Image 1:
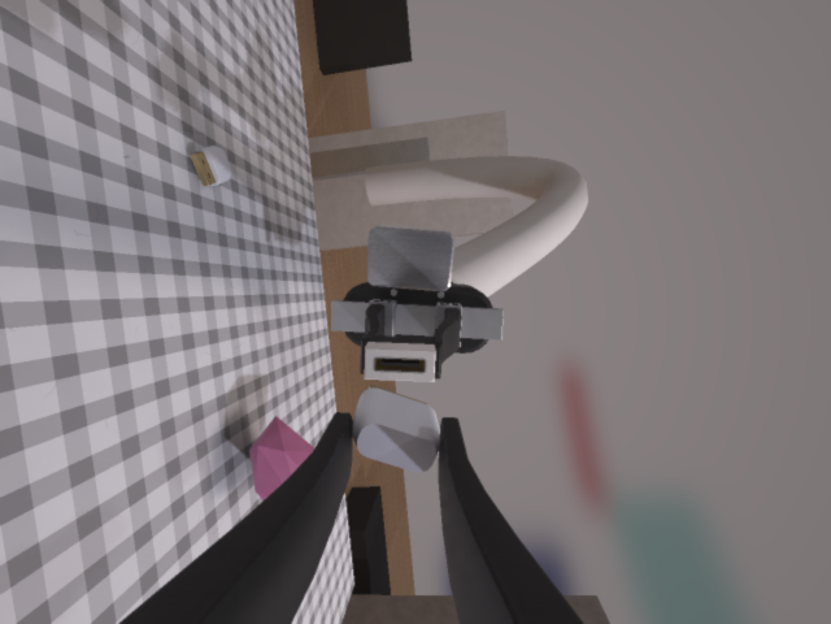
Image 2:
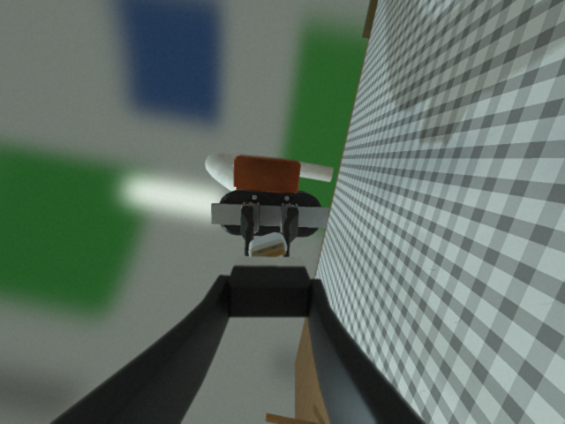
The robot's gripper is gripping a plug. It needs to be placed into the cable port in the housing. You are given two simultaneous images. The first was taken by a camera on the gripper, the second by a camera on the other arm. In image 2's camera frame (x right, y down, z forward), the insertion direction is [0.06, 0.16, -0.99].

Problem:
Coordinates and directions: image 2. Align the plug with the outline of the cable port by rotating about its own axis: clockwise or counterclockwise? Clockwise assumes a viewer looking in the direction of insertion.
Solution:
Counterclockwise
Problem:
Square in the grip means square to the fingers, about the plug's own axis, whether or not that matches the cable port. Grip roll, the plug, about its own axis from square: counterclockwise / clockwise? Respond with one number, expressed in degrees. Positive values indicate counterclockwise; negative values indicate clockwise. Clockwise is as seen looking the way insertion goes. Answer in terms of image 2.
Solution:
-18.1
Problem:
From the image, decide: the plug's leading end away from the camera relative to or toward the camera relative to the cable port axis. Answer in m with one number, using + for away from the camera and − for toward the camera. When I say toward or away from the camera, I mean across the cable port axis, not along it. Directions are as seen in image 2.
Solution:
+0.0028
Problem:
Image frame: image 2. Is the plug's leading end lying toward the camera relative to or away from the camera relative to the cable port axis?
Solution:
Away
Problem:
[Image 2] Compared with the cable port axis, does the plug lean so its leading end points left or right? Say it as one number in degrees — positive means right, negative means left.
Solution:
+2.6
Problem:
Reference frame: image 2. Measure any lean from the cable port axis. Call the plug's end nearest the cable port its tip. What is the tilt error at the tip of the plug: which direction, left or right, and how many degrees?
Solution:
Right, 2.6°
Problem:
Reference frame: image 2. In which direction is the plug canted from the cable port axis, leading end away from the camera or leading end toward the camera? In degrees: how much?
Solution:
0.1° away
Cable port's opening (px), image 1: [399, 365]
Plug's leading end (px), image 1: [396, 399]
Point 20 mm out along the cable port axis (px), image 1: [397, 383]
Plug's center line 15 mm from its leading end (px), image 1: [396, 422]
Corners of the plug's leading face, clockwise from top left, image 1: [370, 383], [427, 403], [422, 415], [365, 396]
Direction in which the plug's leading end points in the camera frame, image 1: [-0.06, -0.14, 0.99]
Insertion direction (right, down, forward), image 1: [-0.01, -0.14, 0.99]
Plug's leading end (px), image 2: [268, 255]
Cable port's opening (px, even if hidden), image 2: [269, 270]
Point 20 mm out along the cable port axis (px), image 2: [269, 254]
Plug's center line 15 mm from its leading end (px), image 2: [267, 246]
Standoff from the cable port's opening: 0.0260 m
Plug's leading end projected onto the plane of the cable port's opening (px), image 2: [268, 277]
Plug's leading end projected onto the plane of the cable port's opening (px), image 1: [399, 372]
